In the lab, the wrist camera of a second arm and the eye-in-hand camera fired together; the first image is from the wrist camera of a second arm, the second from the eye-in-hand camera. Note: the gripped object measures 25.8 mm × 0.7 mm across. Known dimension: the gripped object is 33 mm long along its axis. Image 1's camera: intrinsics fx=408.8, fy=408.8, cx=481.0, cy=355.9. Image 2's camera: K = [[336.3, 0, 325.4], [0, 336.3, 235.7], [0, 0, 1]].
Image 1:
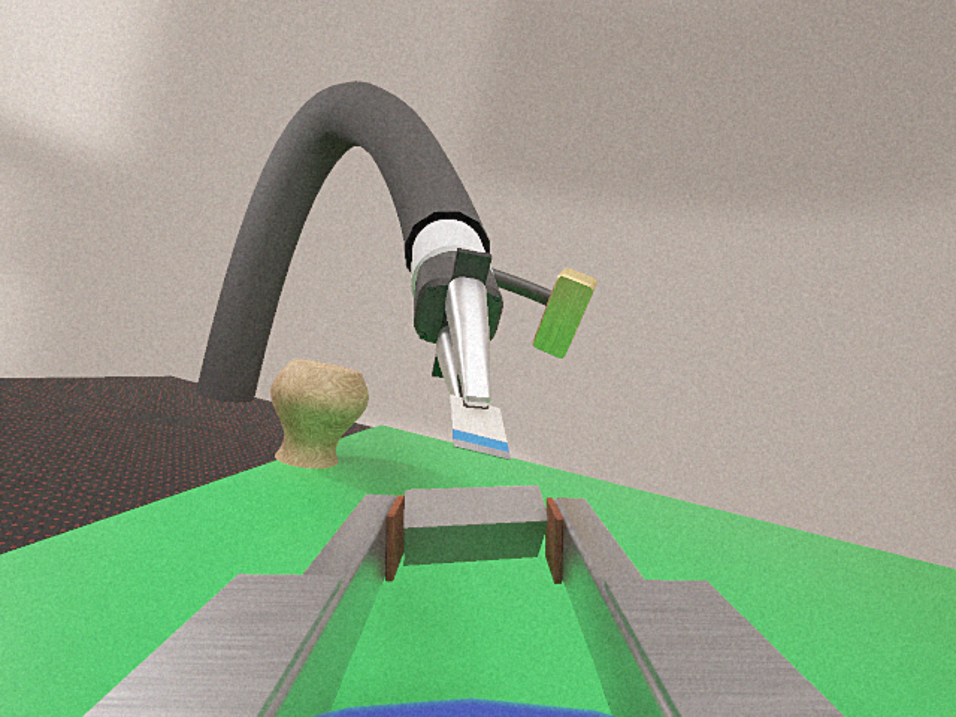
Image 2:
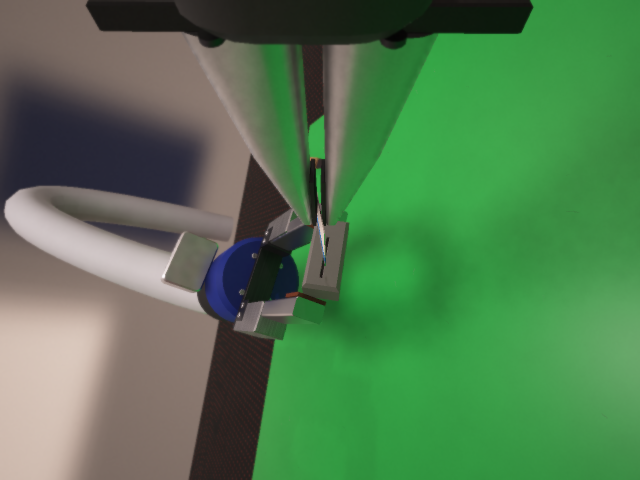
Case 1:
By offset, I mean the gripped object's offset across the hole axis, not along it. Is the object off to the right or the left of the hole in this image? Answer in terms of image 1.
The right
